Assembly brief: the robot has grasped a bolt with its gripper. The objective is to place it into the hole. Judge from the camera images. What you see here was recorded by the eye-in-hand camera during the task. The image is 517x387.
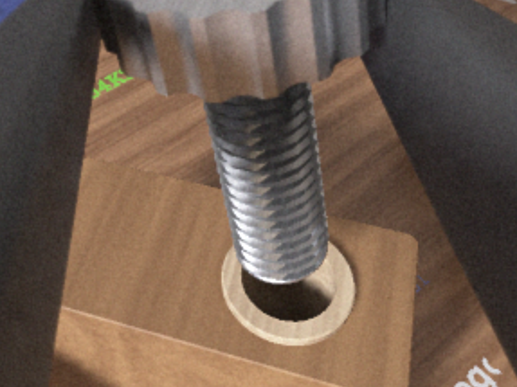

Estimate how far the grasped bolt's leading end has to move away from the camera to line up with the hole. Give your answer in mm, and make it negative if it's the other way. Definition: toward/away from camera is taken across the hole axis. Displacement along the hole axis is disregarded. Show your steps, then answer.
Leading end at (282, 245), hole at (288, 278)
Gap along the axis ≈ 17.4 mm
Pushed straight in, it lands at (275, 293)
Its miss has a component of 17.9 px towards the camera
Scale that way ≈ 3.86 px/mm
Offset = 17.9 / 3.86 = 4.6 mm
Final answer: 4.6

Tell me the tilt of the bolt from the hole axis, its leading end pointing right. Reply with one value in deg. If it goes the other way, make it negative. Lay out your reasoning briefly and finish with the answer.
Leading end at (282, 245)
50 mm back along its center line: (252, 65)
If it were straight, that would be at (307, 69)
The difference has a component of 55.6 px left
At about 5.77 px/mm, that's 55.6 / 5.77 = 9.6 mm
Its upper end leans asin(9.6 / 50) = 11° that way, so its leading end points right
Final answer: 11

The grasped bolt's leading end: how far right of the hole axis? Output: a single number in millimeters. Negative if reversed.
-2.4
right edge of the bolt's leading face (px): (325, 249)
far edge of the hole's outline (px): (293, 240)
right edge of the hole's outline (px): (335, 288)
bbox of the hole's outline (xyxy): [241, 239, 336, 321]
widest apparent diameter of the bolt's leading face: 86 px
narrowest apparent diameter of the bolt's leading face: 71 px
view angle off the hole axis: 35°
